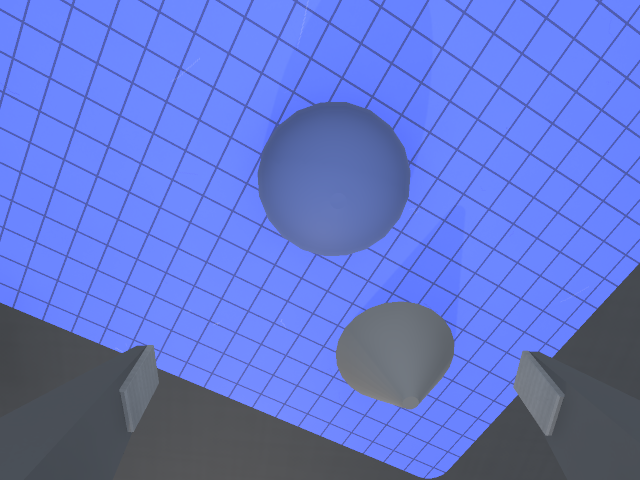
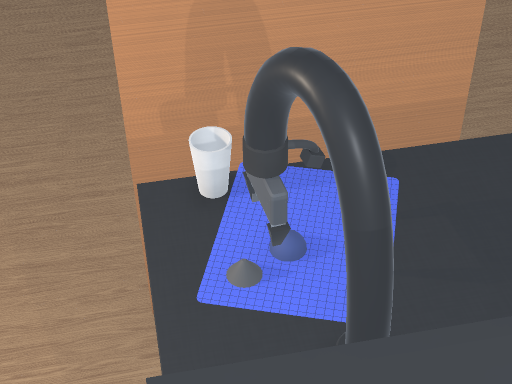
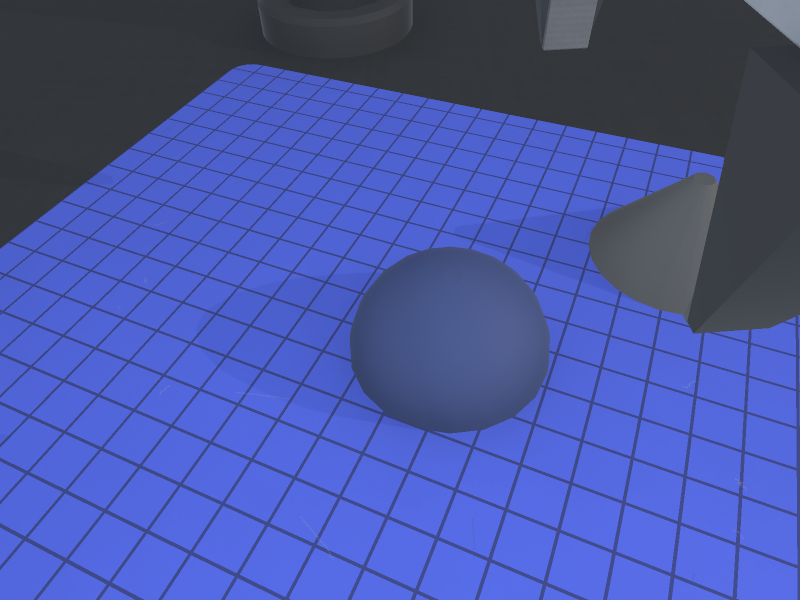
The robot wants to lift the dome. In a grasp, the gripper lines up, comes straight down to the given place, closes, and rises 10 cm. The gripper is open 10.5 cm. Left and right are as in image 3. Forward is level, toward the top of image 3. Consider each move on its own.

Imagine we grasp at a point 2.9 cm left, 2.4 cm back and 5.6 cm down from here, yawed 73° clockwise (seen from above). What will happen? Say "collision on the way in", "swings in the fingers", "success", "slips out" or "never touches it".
slips out

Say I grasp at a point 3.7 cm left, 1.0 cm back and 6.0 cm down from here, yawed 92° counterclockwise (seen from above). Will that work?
Yes.

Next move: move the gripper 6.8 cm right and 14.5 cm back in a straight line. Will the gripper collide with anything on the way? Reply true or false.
true

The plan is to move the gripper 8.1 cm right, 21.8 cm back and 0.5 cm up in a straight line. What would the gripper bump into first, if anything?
The cup
